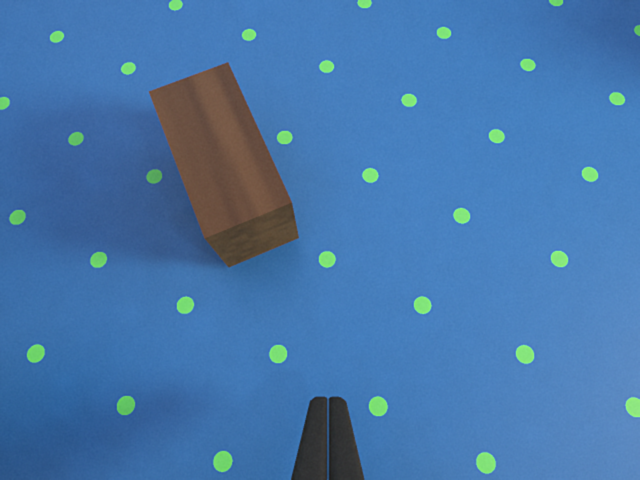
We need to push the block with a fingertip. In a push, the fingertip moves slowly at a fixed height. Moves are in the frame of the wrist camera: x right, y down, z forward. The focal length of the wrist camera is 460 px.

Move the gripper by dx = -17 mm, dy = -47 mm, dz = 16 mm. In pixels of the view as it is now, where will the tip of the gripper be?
(255, 186)

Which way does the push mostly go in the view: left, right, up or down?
up

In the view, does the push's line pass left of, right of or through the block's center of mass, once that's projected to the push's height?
Right of it

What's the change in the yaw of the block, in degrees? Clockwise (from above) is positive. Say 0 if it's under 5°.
-6

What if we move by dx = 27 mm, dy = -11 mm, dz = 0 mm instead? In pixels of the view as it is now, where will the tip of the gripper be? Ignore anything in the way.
(455, 351)

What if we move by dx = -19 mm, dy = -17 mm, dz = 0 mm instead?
(238, 326)

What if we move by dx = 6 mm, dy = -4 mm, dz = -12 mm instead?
(363, 408)
